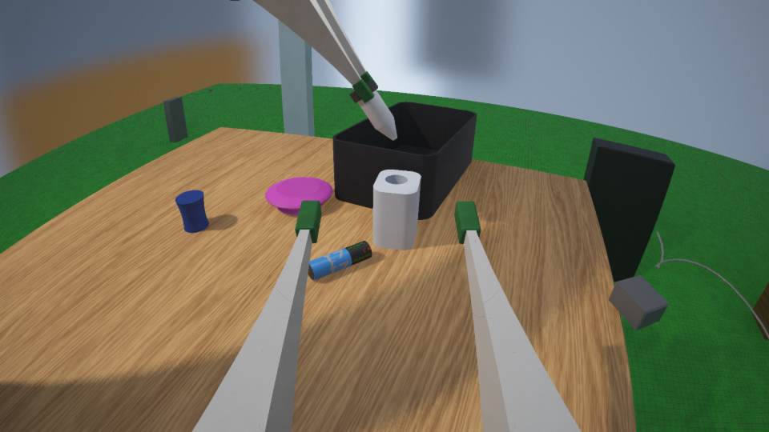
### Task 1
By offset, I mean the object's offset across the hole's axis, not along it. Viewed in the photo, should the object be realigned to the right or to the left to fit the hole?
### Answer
Right
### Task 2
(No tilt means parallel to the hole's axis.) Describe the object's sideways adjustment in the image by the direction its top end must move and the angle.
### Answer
Right, 34°
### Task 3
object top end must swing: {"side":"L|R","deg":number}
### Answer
{"side":"R","deg":34}
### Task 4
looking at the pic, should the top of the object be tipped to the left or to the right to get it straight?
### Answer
right
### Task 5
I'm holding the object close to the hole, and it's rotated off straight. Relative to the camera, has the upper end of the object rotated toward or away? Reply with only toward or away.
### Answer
away
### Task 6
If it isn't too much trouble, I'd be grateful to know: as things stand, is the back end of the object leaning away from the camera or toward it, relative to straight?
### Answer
Away
